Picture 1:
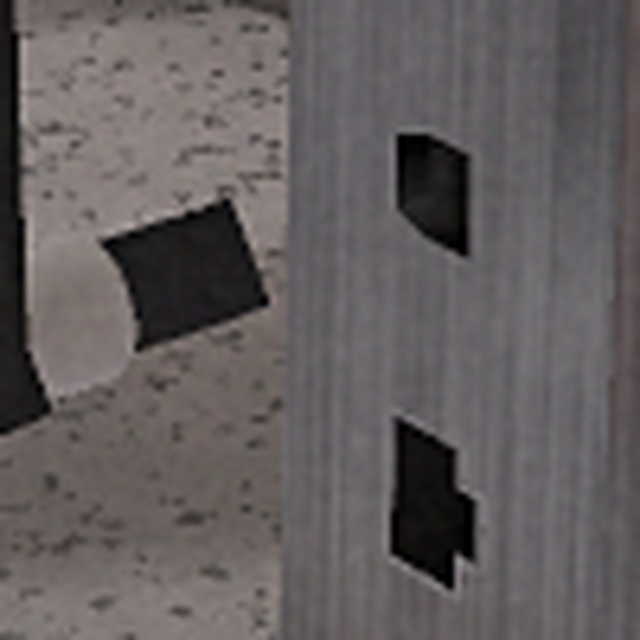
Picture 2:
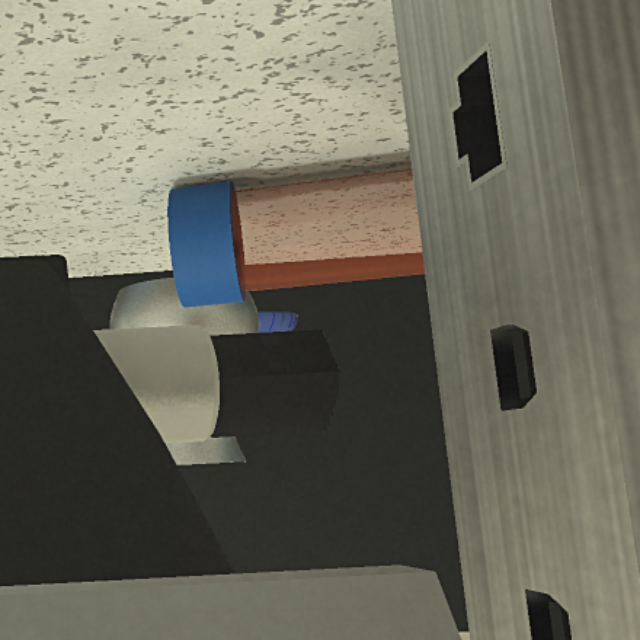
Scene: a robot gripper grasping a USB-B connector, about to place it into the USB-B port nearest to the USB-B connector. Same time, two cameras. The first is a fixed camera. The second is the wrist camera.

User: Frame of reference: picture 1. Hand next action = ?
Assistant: Swing the USB-B connector's back end 3° toward the bottom of the picture and 2° nearer to the camera, pivoting on its tip. Roll it 36° clockwise, as seen from its back end. Shift the USB-B connector 0.6 mm toward the bottom of the picture and 0.7 mm nearer to the camera. Then guide it straight in.
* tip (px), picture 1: (227, 262)
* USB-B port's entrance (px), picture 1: (433, 190)
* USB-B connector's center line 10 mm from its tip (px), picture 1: (114, 299)
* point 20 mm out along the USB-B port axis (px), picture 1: (228, 270)
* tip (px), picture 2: (324, 375)
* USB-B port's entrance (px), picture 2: (513, 366)
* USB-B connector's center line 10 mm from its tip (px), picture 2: (225, 381)
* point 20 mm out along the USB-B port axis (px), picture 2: (315, 376)
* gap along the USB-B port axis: 19.4 mm
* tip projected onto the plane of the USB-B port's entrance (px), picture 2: (517, 365)
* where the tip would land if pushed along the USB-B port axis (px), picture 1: (424, 185)
